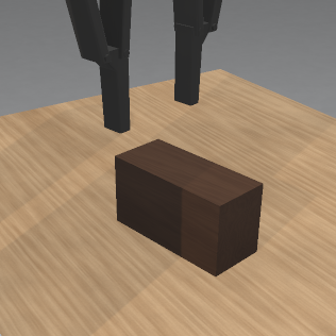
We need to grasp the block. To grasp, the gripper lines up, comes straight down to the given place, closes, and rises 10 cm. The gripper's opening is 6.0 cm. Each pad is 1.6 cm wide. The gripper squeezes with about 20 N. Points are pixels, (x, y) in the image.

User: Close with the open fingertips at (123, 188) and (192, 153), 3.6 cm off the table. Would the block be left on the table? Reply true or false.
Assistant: false
